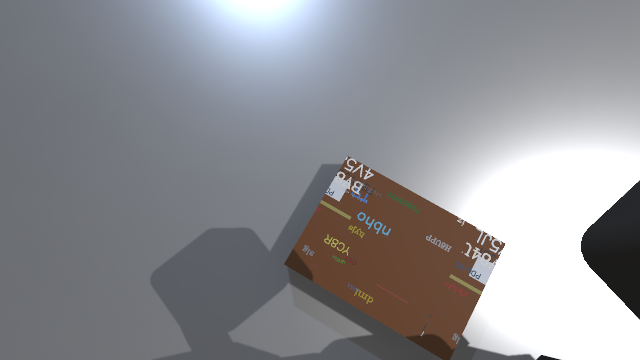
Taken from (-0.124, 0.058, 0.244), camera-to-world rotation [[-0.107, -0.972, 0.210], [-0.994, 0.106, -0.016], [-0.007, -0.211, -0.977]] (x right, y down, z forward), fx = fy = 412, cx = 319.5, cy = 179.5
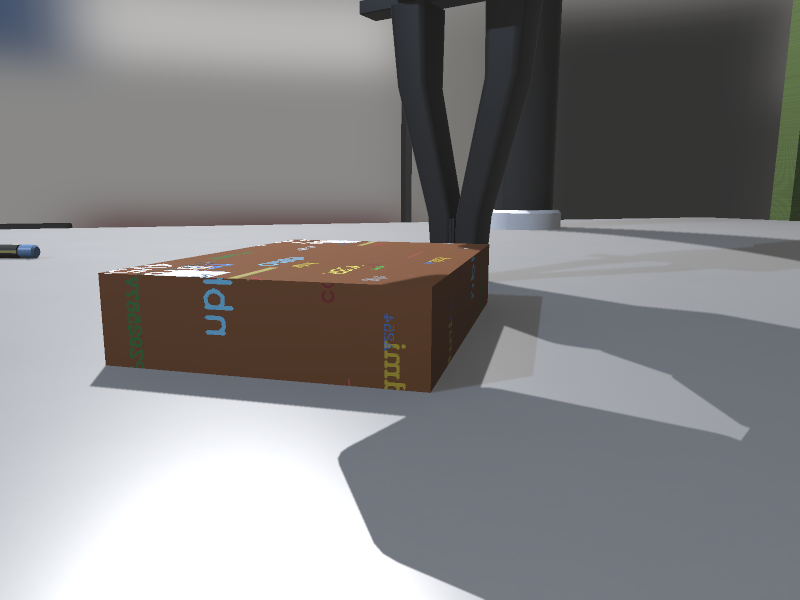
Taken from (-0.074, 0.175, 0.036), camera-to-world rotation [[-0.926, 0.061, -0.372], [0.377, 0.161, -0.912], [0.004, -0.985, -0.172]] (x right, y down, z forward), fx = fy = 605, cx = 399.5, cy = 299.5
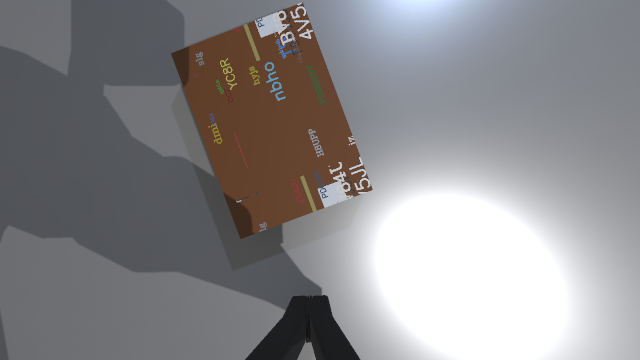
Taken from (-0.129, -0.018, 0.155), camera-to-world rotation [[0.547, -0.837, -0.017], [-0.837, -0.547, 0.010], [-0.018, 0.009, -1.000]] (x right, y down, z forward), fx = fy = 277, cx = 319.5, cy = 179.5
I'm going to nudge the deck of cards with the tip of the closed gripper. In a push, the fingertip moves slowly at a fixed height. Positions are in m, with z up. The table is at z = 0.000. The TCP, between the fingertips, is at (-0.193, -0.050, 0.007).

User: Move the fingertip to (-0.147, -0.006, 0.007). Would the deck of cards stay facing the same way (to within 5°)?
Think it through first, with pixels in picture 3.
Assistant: The push goes from (310, 308) to (288, 192).
In picture 3, it goes mostly up.
The center of mass is at (275, 125).
The push's line passes through the center of mass.
Pushing up, through the center of mass, slides it with almost no turn.
Answer: Yes.

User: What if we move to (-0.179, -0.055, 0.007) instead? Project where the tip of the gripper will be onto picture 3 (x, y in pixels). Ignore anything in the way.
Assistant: (331, 292)

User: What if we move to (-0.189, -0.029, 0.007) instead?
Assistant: (281, 281)

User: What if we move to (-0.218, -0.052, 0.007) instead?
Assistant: (287, 349)
